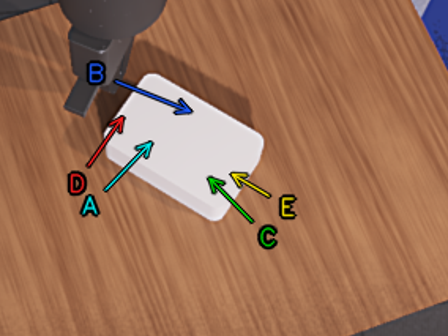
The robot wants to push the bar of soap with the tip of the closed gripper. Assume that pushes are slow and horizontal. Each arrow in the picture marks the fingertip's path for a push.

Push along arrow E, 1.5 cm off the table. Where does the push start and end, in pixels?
From (268, 195) to (232, 174)

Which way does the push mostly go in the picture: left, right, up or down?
left

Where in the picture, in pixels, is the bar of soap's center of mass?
(183, 146)

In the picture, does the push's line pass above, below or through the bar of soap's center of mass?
Through it

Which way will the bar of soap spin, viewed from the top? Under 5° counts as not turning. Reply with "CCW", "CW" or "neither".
neither
